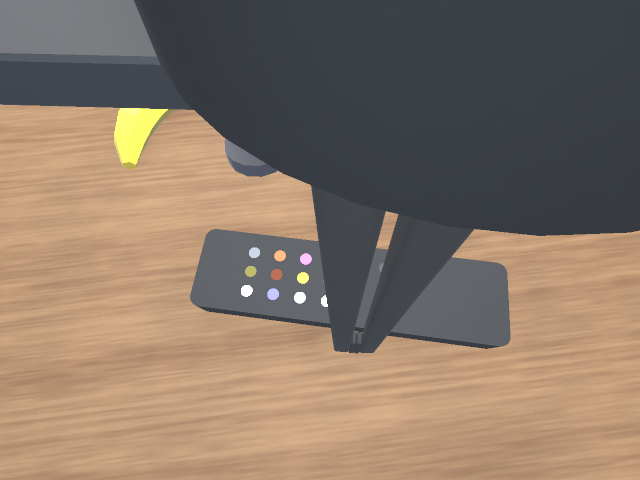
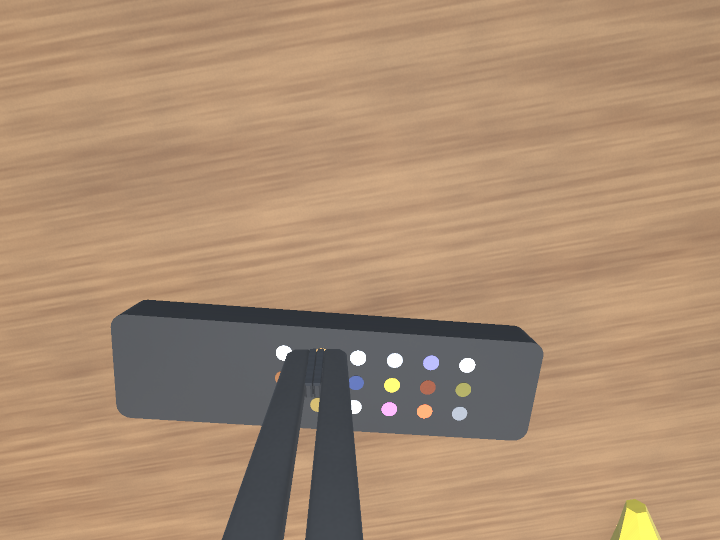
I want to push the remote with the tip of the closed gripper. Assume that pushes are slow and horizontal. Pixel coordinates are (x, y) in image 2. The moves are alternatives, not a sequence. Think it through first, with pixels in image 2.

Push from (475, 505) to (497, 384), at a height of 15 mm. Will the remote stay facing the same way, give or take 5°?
Center of mass: (329, 370)
Looking along the push, its line passes 77 mm right of the center of mass.
Pushing on the right turns it counterclockwise.
Answer: No.

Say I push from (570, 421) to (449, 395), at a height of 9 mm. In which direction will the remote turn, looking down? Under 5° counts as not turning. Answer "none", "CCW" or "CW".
Center of mass: (329, 370)
Looking along the push, its line passes 1 mm left of the center of mass.
That leaves almost no lever to turn it.
Answer: none

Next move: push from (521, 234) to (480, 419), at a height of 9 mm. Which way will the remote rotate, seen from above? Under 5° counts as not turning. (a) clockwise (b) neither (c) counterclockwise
Center of mass: (329, 370)
Looking along the push, its line passes 75 mm left of the center of mass.
Pushing on the left turns it clockwise.
Answer: a

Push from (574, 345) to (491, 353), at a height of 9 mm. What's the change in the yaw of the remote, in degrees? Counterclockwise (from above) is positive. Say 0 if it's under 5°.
Center of mass: (329, 370)
The line of the push goes through the center of mass.
That leaves almost no lever to turn it.
Answer: 0

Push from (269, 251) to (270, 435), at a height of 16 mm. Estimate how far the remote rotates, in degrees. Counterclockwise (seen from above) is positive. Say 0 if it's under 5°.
Center of mass: (329, 370)
Looking along the push, its line passes 26 mm right of the center of mass.
Pushing on the right turns it counterclockwise.
Answer: 34

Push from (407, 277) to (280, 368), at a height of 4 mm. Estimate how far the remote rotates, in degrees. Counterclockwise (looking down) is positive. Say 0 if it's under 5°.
Center of mass: (329, 370)
Looking along the push, its line passes 13 mm right of the center of mass.
Pushing on the right turns it counterclockwise.
Answer: 10
